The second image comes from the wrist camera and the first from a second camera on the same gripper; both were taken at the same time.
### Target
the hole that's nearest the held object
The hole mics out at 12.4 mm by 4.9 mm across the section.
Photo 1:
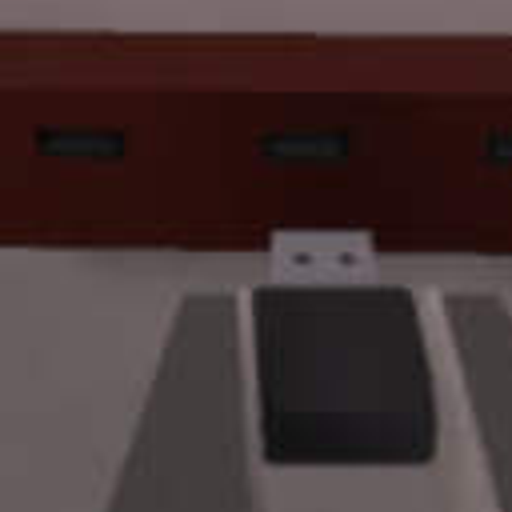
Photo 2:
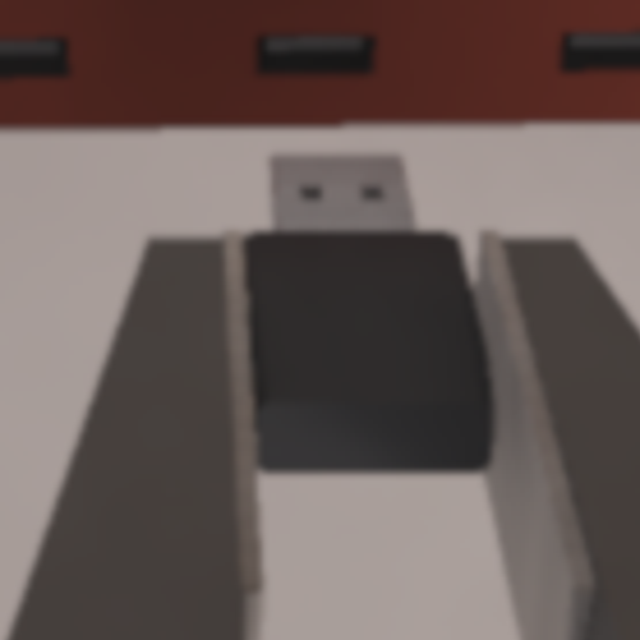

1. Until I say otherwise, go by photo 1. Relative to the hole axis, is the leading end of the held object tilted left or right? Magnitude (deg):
left, 1 degree
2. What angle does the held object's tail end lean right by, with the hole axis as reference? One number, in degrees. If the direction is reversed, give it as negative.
+1
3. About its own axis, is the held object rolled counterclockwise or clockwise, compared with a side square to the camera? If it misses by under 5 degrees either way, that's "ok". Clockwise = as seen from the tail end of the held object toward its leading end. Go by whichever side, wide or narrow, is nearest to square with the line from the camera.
clockwise
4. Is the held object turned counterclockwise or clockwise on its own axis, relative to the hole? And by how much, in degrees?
0 degrees
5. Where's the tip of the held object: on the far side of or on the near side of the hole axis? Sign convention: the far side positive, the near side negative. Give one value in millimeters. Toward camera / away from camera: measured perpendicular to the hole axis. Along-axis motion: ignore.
+0.8
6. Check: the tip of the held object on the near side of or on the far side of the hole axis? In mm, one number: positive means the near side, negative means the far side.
-0.8
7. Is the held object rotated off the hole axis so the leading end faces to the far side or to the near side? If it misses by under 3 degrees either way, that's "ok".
ok
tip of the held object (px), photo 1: [319, 245]
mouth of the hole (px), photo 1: [306, 146]
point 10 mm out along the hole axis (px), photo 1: [310, 189]
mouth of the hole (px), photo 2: [315, 55]
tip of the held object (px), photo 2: [334, 173]
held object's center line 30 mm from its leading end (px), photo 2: [371, 424]
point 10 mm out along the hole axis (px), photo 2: [326, 112]
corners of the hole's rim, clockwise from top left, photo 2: [255, 35], [377, 34], [375, 75], [254, 76]
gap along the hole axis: 20.6 mm
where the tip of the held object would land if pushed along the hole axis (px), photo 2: [311, 49]
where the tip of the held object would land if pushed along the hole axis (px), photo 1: [309, 151]
